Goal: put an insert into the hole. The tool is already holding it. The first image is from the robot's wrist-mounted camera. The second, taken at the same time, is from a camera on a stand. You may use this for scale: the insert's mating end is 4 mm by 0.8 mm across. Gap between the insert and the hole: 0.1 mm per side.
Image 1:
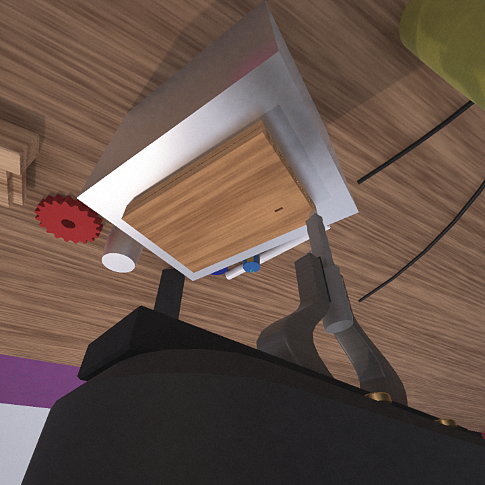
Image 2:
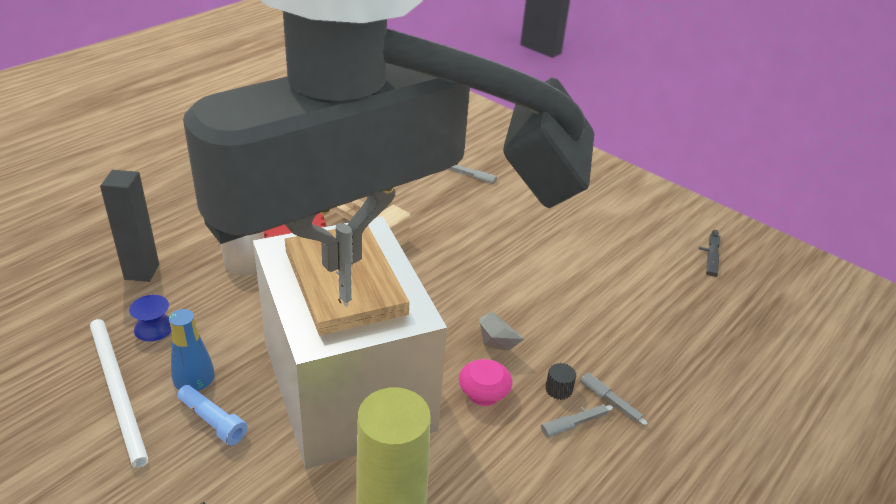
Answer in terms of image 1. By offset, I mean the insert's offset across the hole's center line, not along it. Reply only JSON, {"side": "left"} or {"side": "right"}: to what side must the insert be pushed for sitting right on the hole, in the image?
{"side": "left"}
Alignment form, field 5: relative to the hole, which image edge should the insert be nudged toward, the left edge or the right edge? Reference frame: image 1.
Left edge
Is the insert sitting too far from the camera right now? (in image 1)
No
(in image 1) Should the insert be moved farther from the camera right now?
Yes
